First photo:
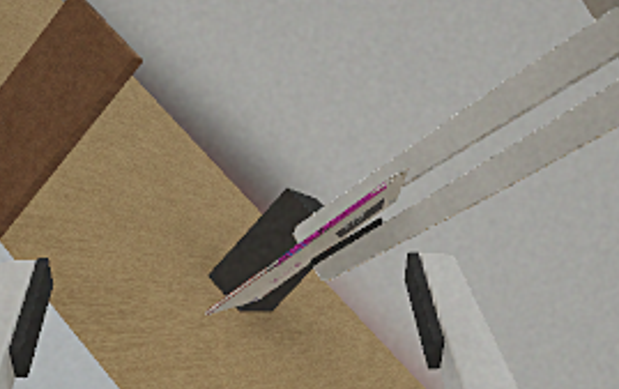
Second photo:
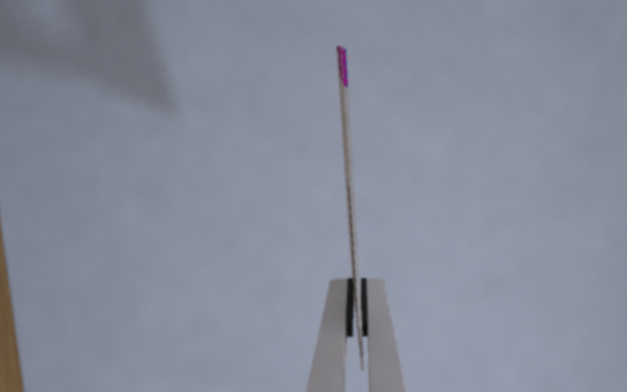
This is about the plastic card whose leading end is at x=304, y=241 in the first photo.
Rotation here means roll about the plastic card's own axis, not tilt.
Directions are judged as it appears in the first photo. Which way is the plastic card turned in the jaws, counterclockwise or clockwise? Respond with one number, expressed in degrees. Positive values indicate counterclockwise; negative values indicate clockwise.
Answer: +3.9

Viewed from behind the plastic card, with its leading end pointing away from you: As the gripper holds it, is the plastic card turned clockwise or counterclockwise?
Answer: Clockwise

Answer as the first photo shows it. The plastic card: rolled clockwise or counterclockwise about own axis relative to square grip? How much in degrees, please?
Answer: Counterclockwise, 3.9 deg
